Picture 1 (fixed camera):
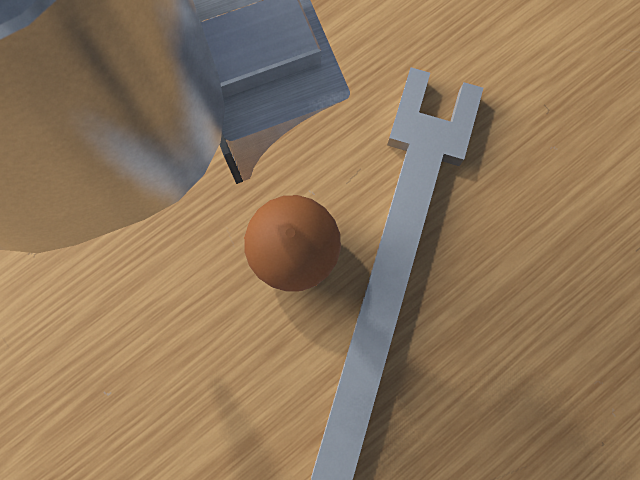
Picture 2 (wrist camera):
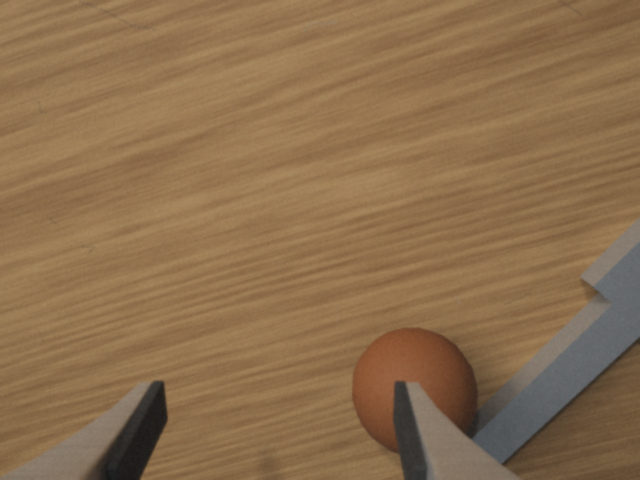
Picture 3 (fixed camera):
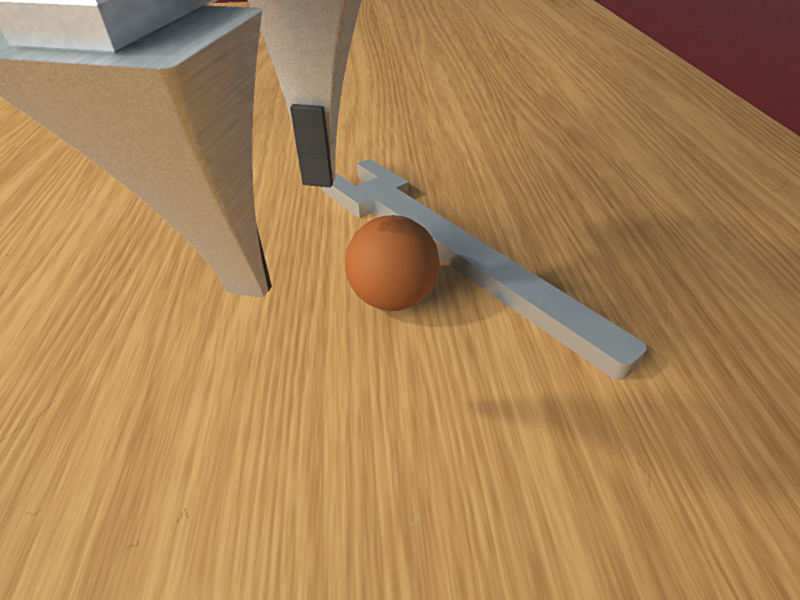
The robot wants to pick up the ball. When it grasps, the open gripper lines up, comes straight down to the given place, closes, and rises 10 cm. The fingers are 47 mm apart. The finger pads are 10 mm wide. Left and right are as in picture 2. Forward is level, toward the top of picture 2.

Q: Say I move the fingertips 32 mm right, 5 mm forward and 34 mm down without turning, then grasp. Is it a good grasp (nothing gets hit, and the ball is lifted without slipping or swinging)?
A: No.

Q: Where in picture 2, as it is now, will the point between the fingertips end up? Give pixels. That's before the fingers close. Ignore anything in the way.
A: [410, 309]

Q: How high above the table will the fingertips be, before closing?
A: 19 mm
